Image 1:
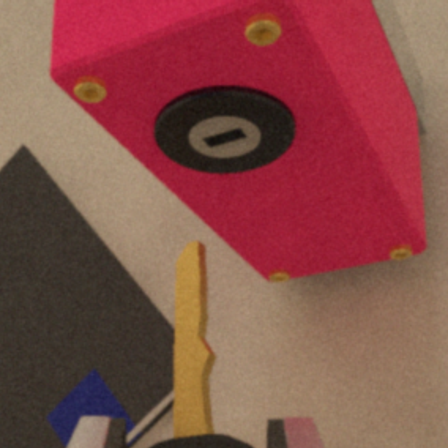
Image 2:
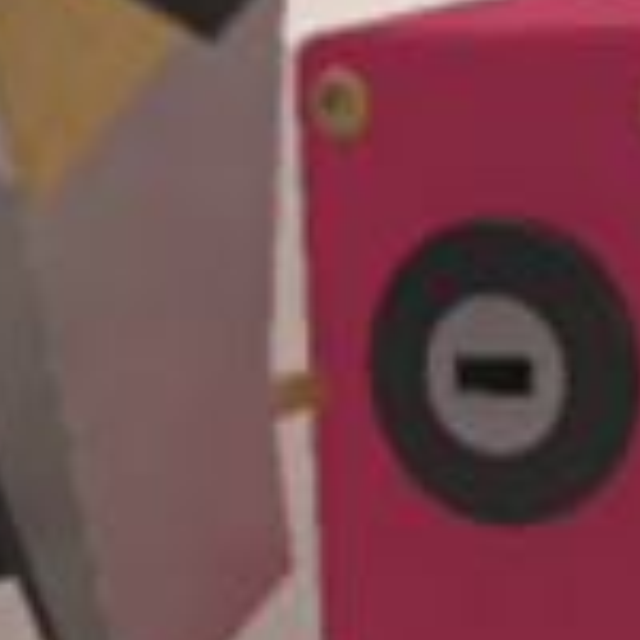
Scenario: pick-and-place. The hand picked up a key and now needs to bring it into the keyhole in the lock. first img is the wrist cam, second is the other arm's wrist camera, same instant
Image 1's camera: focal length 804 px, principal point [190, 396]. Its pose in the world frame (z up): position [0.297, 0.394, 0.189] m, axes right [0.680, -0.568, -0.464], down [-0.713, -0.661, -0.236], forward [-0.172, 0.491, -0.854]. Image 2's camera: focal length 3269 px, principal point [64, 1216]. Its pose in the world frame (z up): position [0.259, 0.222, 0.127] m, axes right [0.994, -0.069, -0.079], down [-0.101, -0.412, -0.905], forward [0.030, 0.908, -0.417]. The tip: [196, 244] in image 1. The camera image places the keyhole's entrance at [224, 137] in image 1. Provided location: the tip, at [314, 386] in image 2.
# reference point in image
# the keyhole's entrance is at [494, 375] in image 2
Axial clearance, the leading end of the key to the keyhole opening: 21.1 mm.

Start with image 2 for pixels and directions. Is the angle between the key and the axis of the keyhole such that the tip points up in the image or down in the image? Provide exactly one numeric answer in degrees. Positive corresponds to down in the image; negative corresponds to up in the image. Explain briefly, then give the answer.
Tip at [314, 386]
10 mm back along its center line: [242, 412]
If it were straight, that would be at [242, 412]
The difference has a component of 0.0 px up in the image
At about 13.63 px/mm, that's 0.0 / 13.63 = 0.0 mm
Its rear end leans asin(0.0 / 10) = 0° that way
Answer: 0

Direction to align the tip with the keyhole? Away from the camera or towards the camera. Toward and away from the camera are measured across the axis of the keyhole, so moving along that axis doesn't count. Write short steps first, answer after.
Image 2: tip at [314, 386], keyhole at [494, 375]
Image 1: tip at [196, 244], keyhole at [224, 137]
Let g be the gap along the axis, d the offset away from image 2's camera, and s the offset downward in image 2
s ≈ -4.2 mm
In image 2 it looks 13.1 mm out along the axis: 0.52 g + 0.85 d + 0.01 s = 13.1
In image 1 it looks 17.0 mm out along the axis: 0.84 g + 0.39 d + 0.38 s = 17.0
Solving: g = 20.9 mm, d = 2.7 mm
Answer: towards

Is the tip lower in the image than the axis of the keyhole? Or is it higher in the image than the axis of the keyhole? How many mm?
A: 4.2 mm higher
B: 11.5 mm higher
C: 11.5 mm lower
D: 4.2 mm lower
A

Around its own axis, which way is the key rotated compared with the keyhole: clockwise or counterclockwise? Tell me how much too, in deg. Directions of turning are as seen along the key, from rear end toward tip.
counterclockwise, 4°
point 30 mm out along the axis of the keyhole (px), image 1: [225, 296]
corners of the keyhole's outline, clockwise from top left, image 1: [201, 138], [240, 127], [247, 136], [209, 147]
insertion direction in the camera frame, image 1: [0.01, -0.96, 0.26]
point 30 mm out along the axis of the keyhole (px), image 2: [295, 454]
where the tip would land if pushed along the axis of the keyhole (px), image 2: [452, 334]
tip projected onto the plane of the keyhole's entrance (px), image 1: [197, 134]
